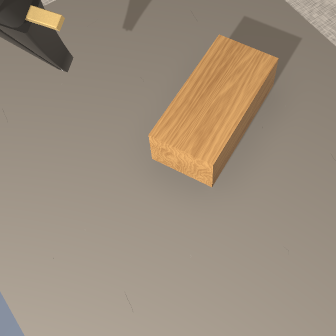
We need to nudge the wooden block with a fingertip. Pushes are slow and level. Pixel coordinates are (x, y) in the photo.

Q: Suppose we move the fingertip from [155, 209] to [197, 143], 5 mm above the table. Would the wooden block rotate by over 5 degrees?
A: No.
